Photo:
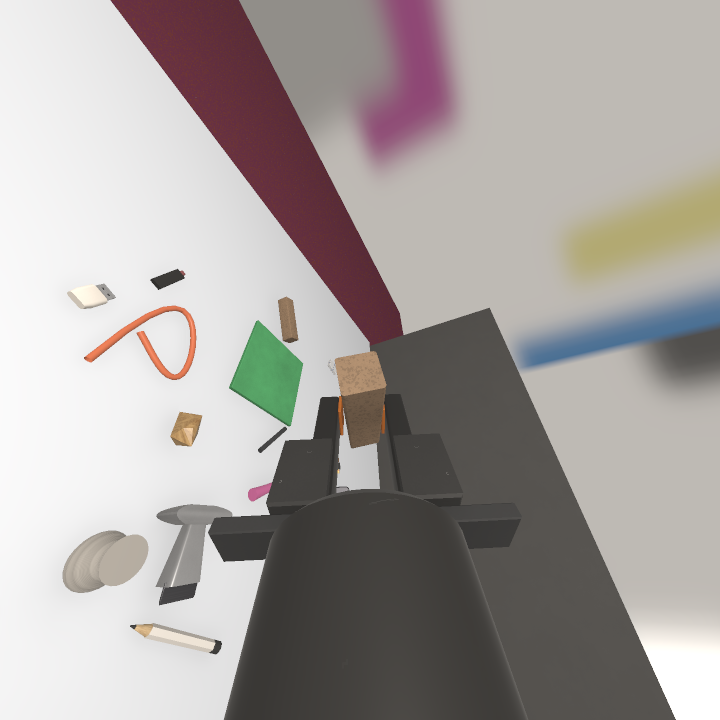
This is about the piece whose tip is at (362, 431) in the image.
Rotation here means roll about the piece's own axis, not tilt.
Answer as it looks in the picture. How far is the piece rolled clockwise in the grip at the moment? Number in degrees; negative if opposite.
-10
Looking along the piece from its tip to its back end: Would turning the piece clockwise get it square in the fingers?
No
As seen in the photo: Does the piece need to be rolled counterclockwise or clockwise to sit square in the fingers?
Clockwise
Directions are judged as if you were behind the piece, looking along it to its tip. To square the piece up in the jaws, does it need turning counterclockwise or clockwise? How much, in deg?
Clockwise, 10 deg
